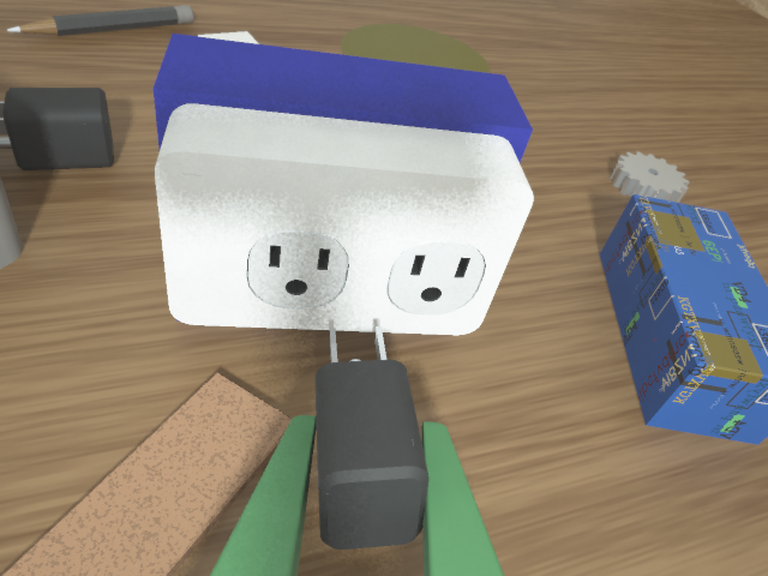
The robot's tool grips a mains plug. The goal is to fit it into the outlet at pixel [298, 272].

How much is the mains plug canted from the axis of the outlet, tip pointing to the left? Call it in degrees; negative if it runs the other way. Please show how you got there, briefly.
Tip at (355, 348)
50 mm back along its center line: (372, 502)
If it were straight, that would be at (369, 520)
The difference has a component of 2.4 px to the right
At about 4.51 px/mm, that's 2.4 / 4.51 = 0.5 mm
Its tail end leans asin(0.5 / 50) = 1° that way, so its tip points to the left
Answer: 1

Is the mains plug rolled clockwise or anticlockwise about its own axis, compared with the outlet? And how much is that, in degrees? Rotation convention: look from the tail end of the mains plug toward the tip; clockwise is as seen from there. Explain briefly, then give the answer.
Across its tip, its midline runs from (330, 350) to (380, 347)
Matched to the outlet, that would run from (330, 347) to (379, 349)
So it's rolled about 7° anticlockwise
Answer: Anticlockwise, 7°

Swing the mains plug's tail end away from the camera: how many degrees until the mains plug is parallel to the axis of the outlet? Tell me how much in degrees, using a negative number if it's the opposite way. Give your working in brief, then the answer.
If it were straight, the mains plug would be seen about 51° from end-on
It's seen about 42° from end-on
Its tail end leans 51 - 42 = 9° nearer to the camera, so its tip points further from the camera
Answer: 9

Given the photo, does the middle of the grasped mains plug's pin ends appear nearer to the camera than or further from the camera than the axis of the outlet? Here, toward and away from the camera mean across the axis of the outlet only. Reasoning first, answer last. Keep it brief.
Tip at (355, 348), outlet at (298, 272)
Gap along the axis ≈ 10.3 mm
Pushed straight in, it lands at (352, 321)
Its miss has a component of 51.8 px further from the camera
Scale that way ≈ 2.46 px/mm
Offset = 51.8 / 2.46 = 21.1 mm
Answer: Further

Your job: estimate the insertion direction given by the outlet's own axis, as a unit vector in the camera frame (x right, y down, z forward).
[-0.10, -0.71, 0.70]

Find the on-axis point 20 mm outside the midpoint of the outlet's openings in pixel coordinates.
(297, 328)

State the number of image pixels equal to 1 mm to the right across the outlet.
3.8
